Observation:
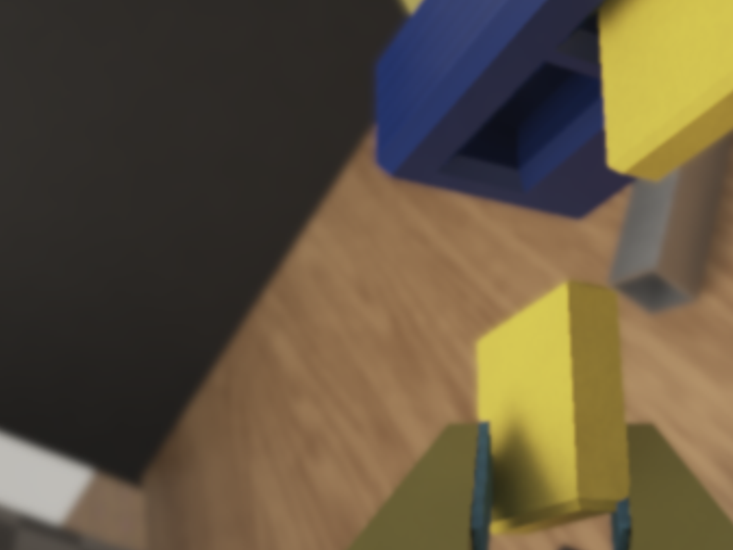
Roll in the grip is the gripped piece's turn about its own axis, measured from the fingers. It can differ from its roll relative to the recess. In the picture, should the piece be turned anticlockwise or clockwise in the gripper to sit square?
anticlockwise
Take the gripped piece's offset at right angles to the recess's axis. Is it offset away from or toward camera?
Toward
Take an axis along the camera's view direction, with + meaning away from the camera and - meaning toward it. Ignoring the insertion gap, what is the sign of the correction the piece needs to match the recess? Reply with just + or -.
+
